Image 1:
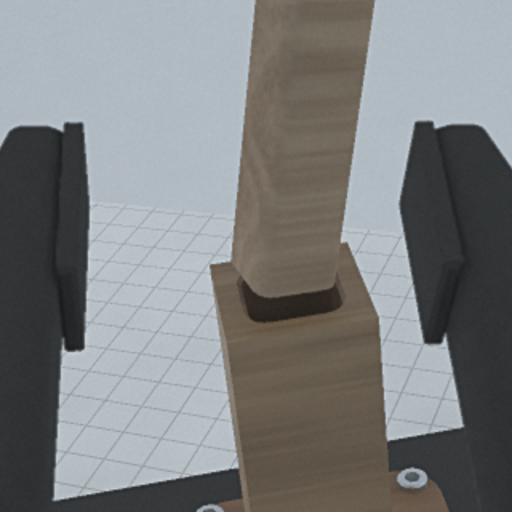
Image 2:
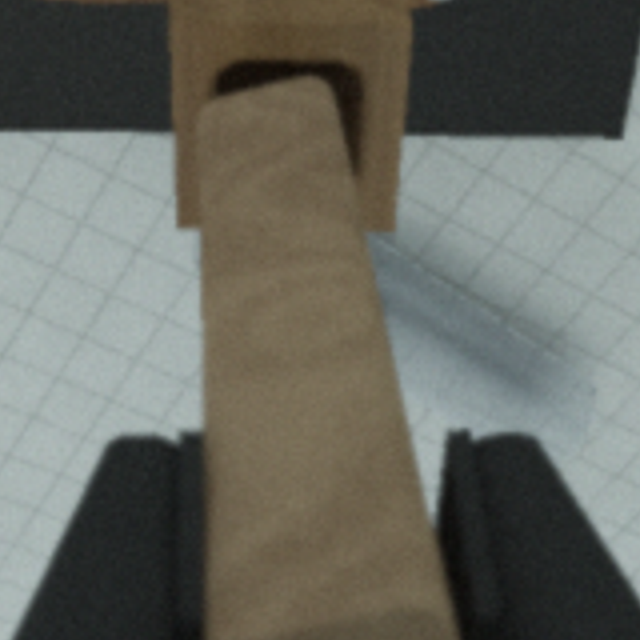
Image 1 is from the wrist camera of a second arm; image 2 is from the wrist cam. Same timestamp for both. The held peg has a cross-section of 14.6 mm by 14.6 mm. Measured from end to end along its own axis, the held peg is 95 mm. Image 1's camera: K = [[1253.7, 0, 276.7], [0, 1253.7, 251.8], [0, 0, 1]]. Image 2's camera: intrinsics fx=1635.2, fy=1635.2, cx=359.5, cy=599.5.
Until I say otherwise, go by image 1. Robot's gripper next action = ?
Tilt the held peg's tail end 11 deg left, pivoting on its tip. Turn it 15 deg clockwise, as seen from its tail end. Shift the held peg 1.1 mm right and 1.3 mm towards the camera. Then push it straight in.

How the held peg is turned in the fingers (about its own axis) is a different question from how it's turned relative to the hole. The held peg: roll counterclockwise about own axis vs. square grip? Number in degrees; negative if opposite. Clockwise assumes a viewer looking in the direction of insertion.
+15
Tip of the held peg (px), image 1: [282, 273]
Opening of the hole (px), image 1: [290, 290]
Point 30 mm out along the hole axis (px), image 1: [273, 128]
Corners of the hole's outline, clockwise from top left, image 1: [238, 273], [327, 258], [345, 307], [250, 323]
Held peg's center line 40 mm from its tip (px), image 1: [308, 46]
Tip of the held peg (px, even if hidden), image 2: [276, 152]
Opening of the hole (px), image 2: [289, 132]
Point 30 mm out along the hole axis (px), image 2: [302, 297]
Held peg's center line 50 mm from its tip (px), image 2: [303, 366]
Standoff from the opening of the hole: 2.7 mm
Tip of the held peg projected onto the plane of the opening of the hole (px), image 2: [275, 139]
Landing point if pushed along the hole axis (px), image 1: [283, 286]
